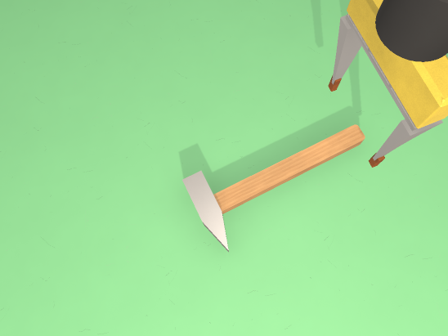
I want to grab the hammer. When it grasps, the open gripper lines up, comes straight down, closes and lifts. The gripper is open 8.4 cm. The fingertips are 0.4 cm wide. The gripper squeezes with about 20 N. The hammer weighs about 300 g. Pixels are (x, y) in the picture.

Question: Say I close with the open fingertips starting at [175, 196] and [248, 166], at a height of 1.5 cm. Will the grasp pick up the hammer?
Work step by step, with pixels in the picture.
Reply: Way in: clear.
The fingers overlap it by 0.7 cm from their tips.
Width at the pads: 2.2 cm
Once gripped, the pads press on it about 5° from head-on.
Weight: about 300 g
Center of mass: [217, 201], 2.5 cm horizontally from the middle of where it's gripped
The pads can hold that.
Answer: Yes
